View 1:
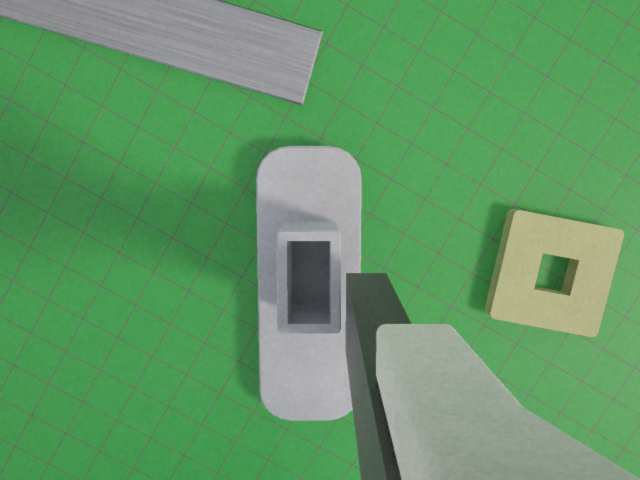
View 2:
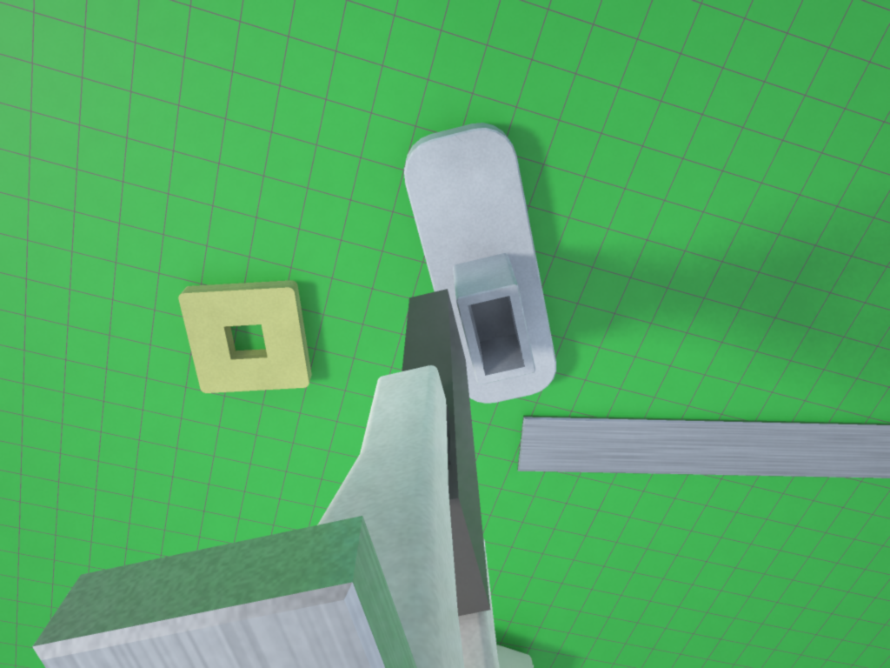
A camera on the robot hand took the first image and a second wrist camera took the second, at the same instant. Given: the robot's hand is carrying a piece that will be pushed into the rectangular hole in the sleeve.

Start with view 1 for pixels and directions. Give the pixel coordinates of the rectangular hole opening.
(308, 282)

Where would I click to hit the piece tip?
(365, 312)

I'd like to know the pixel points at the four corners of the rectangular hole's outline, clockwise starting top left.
(286, 241), (330, 241), (330, 323), (287, 324)

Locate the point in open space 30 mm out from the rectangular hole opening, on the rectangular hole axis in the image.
(306, 311)

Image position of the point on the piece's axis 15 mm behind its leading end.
(370, 332)

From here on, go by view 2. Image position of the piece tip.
(438, 329)

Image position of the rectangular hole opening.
(497, 336)

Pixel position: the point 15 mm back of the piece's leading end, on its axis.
(438, 351)

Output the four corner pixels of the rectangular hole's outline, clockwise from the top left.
(467, 305), (509, 295), (525, 366), (485, 375)

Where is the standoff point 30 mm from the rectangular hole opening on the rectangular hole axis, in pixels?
(508, 390)

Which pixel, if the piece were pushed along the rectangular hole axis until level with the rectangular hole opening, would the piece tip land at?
(438, 325)

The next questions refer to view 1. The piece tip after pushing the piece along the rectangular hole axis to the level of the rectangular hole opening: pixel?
(364, 310)

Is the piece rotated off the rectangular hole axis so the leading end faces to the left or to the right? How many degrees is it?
0°

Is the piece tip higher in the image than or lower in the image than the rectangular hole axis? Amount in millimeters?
7.7 mm lower

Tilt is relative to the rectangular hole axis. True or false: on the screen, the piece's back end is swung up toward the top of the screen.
False
